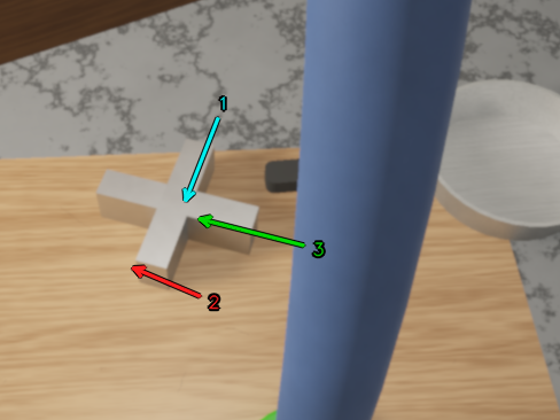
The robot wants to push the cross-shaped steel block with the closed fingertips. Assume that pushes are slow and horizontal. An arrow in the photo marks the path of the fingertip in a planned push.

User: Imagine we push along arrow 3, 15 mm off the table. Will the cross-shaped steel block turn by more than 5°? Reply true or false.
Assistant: false

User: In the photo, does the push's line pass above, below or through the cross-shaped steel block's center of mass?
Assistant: Through it

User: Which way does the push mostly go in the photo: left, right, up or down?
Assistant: left

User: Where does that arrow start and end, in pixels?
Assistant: From (303, 245) to (200, 219)
